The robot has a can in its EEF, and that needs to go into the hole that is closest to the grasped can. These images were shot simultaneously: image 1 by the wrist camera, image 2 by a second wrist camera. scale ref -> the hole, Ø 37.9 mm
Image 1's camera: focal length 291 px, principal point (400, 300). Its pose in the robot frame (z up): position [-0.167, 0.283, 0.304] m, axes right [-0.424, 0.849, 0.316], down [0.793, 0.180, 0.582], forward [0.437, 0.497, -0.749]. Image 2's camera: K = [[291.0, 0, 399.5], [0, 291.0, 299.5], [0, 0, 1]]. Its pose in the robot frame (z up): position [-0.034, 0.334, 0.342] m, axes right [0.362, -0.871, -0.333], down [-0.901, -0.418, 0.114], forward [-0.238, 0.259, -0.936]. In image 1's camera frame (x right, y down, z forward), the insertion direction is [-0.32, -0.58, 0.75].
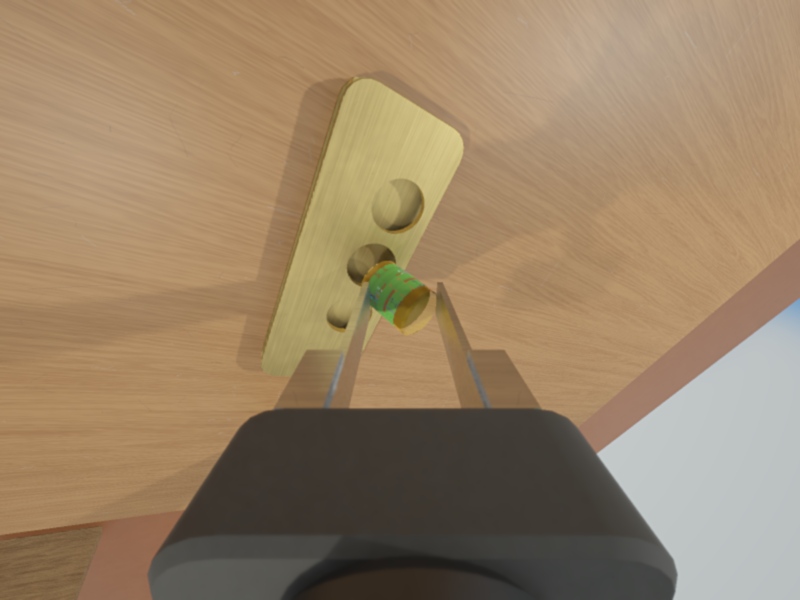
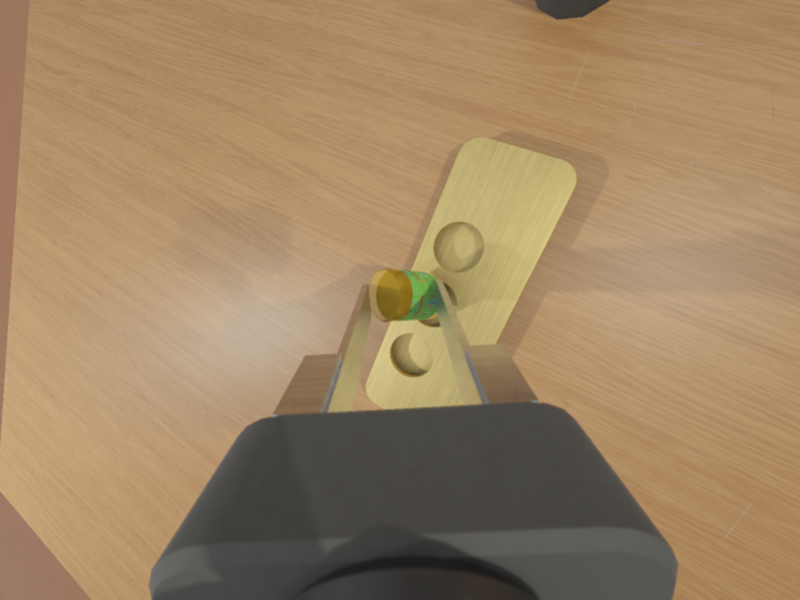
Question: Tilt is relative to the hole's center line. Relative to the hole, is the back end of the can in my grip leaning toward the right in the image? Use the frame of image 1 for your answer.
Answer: Yes
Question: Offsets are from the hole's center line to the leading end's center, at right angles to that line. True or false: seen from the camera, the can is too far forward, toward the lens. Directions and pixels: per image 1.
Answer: False
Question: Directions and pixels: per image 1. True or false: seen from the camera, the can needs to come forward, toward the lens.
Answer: True
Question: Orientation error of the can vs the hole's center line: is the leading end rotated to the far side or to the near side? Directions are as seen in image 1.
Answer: near side
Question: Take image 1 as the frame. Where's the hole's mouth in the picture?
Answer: (371, 266)
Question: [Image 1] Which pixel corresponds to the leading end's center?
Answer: (377, 280)
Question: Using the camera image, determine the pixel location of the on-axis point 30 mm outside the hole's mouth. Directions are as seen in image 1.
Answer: (382, 288)
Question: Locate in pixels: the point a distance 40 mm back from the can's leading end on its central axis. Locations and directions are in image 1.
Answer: (415, 310)
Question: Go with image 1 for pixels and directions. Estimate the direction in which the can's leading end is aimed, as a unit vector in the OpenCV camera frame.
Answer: [-0.68, -0.54, 0.50]
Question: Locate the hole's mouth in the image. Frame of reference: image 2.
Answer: (433, 304)
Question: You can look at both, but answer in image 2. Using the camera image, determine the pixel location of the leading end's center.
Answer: (427, 296)
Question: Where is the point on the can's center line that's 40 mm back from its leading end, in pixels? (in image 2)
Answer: (389, 295)
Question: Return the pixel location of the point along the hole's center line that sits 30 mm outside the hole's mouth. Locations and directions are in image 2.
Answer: (423, 309)
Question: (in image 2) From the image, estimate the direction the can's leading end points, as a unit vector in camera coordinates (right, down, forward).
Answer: [0.70, 0.00, 0.71]
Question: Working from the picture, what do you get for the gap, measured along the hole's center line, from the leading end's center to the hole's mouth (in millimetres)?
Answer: 8.8 mm
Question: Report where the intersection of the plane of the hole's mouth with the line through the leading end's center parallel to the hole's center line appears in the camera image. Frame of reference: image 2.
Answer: (430, 294)
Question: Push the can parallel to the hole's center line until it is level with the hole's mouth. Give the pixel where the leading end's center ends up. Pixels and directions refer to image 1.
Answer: (374, 274)
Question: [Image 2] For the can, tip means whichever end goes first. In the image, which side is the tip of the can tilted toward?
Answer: Right
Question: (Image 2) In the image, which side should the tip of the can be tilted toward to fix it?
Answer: Left
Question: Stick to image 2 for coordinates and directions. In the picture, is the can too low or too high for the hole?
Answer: It's too high in the picture.
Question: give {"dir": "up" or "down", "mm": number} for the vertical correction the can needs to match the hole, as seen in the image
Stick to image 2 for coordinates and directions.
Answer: {"dir": "down", "mm": 7.2}
